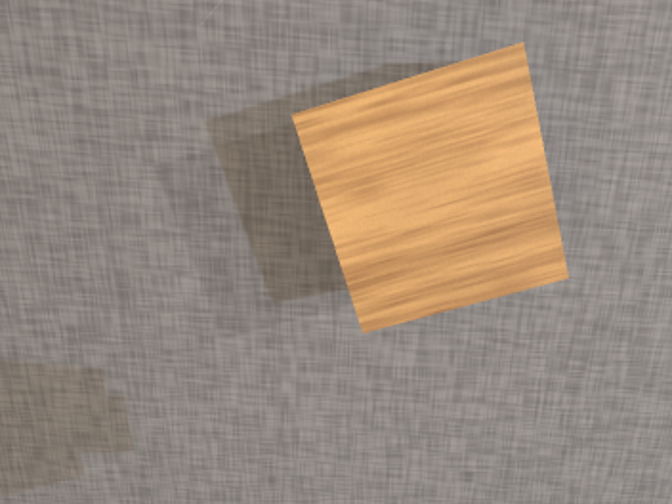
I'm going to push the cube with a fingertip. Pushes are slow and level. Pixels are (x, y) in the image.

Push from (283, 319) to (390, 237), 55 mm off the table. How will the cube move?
It slides along with almost no turn.
